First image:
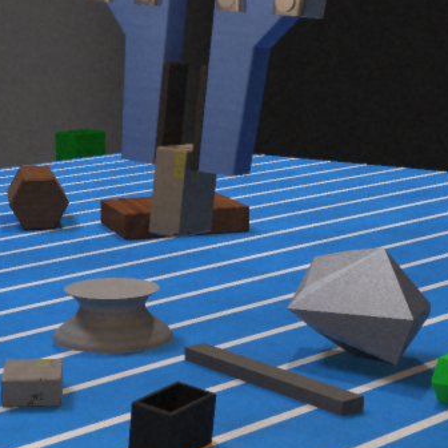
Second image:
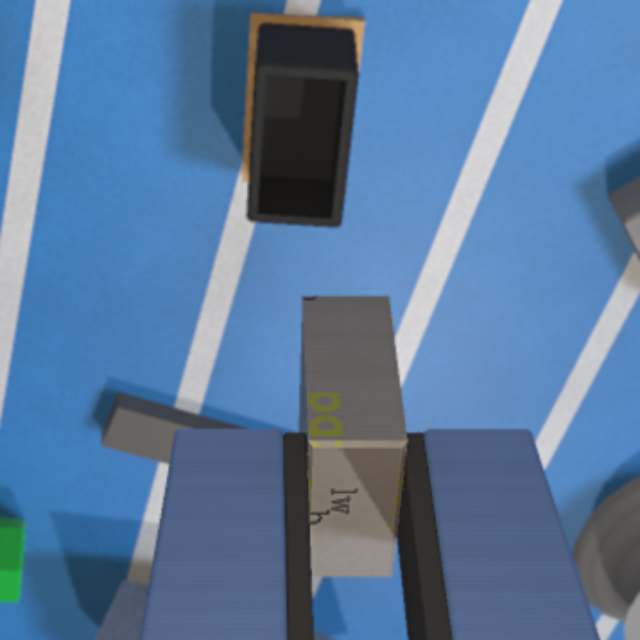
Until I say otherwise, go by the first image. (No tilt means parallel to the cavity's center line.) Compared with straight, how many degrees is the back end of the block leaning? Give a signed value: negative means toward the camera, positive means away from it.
+4°

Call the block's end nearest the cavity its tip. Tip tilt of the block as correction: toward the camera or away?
As correction, the tip should be tilted 4° away from the camera.

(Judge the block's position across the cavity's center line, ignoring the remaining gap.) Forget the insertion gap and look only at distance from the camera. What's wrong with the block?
Too far from the camera.

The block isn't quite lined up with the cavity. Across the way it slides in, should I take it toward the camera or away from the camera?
toward

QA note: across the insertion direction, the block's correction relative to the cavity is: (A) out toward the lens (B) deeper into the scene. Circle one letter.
A

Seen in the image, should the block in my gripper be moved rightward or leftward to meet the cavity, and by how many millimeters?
Rightward, 2.3 mm

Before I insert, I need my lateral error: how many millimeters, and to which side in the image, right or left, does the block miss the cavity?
2.3 mm, left
